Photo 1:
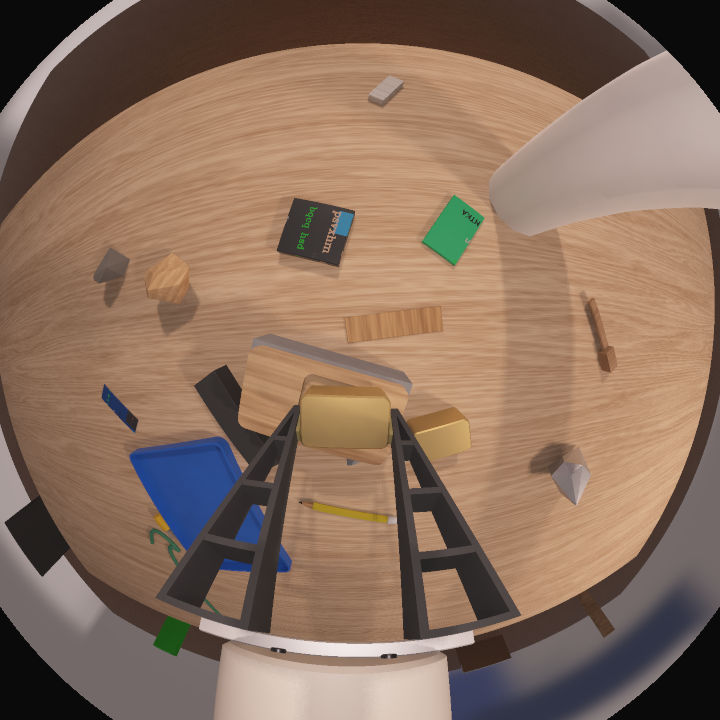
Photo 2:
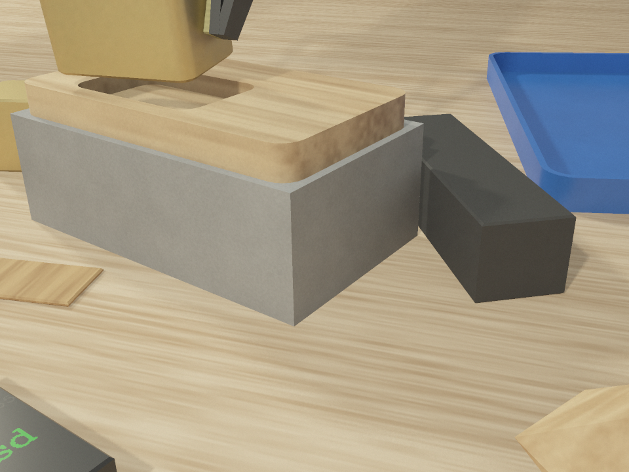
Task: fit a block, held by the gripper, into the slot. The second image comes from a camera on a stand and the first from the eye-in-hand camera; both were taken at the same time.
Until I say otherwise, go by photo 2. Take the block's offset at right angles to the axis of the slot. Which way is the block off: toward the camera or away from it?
Away from the camera, 3.1 mm.

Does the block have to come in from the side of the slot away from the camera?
Yes

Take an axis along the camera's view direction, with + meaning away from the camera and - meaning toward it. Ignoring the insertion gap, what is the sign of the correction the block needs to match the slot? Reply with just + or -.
-

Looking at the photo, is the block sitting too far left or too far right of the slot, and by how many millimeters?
Too far left, 4.7 mm

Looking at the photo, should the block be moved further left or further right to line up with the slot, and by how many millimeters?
Further right, 4.7 mm

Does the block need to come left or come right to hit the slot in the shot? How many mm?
Right, 4.7 mm

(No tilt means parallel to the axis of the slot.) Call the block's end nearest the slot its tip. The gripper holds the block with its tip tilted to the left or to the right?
The tip is tilted to the right.

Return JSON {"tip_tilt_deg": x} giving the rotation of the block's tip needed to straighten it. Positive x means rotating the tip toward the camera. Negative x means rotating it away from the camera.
{"tip_tilt_deg": 4}

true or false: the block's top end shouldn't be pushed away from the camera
false

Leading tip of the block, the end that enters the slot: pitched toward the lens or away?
Away
